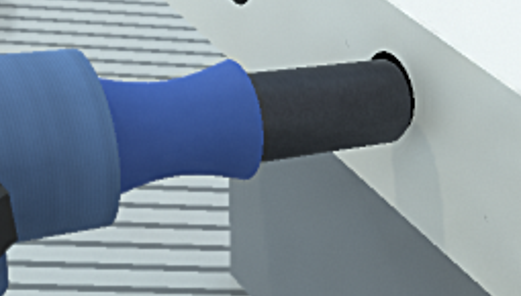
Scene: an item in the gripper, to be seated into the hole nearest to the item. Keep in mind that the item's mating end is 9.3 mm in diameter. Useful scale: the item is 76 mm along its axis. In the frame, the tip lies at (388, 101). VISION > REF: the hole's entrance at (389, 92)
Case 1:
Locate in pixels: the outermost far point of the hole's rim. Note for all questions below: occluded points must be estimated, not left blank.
(368, 98)

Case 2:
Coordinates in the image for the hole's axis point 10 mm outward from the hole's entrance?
(318, 112)

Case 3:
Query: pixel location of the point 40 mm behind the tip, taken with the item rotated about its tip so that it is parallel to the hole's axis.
(46, 196)

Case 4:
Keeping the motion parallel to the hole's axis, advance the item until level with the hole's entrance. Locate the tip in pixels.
(408, 95)

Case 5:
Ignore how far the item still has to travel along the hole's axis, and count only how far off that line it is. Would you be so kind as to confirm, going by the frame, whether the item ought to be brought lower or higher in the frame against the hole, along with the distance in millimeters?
Higher, 0.9 mm

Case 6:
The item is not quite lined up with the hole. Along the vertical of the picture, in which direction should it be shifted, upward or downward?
Upward

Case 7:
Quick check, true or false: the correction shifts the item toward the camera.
False

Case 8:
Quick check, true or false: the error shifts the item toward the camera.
True

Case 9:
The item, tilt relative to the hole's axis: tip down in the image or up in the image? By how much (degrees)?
Down, 7 degrees

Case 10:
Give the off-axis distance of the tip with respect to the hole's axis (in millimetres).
3.7 mm
